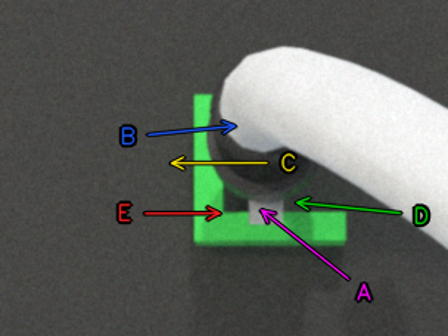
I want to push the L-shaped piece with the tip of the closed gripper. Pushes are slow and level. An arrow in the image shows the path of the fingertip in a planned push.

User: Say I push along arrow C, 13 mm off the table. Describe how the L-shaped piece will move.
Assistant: It slides, and turns counterclockwise by about 20° (seen from above).
